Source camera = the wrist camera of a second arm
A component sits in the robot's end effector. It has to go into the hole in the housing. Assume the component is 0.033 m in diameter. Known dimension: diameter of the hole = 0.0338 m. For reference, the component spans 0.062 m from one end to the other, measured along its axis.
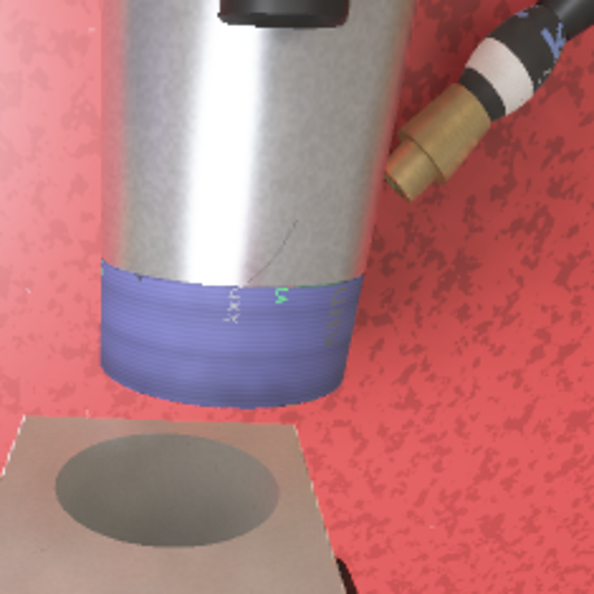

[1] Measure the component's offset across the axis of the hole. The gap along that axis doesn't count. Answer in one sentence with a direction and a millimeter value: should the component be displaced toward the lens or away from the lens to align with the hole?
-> It should be displaced 1.7 mm toward the lens.
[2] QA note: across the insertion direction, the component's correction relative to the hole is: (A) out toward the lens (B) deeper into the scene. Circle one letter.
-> A
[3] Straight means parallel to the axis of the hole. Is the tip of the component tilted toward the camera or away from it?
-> toward
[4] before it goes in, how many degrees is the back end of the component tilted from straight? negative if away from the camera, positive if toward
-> -3.8°
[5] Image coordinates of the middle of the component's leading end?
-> (220, 367)
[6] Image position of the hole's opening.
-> (166, 483)
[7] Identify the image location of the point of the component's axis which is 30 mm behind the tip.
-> (246, 102)
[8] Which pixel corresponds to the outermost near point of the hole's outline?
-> (159, 547)
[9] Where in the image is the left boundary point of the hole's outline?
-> (56, 476)
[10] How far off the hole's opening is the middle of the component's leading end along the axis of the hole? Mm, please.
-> 17.7 mm
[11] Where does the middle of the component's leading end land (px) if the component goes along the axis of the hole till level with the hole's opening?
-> (209, 480)
